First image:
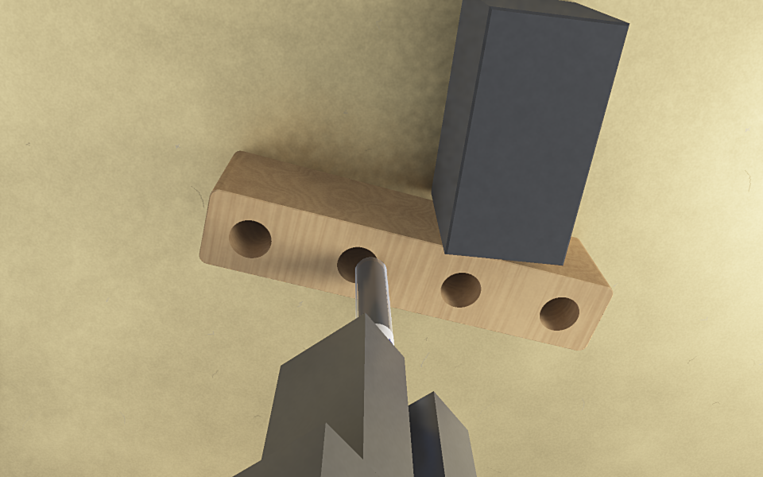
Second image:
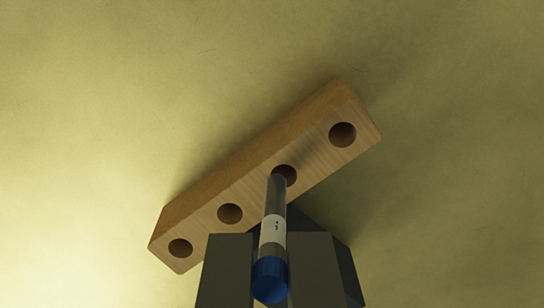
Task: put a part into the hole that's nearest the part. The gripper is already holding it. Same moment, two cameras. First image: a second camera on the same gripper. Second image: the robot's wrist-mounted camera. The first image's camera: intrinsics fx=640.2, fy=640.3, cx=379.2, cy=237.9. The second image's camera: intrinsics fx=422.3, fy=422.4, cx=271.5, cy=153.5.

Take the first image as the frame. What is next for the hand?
Swing the part's back end 3° nearer to the camera, pivoting on its leading end. Shift the part 3.7 mm to the left and 1.0 mm nearer to the camera. Then guide it straight in.
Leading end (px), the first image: (370, 269)
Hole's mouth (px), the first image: (357, 265)
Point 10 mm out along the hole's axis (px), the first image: (357, 282)
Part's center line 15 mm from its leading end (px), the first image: (372, 298)
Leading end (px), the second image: (276, 181)
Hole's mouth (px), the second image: (283, 176)
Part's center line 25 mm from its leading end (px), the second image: (274, 213)
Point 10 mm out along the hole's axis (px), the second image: (284, 188)
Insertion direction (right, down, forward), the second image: [-0.01, -0.44, 0.90]
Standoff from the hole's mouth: 0.4 mm
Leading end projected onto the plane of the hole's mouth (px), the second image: (276, 181)
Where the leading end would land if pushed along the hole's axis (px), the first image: (370, 268)

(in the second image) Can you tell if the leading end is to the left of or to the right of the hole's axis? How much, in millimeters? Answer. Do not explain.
3.2 mm left

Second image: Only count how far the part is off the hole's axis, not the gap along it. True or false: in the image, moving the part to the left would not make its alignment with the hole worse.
False
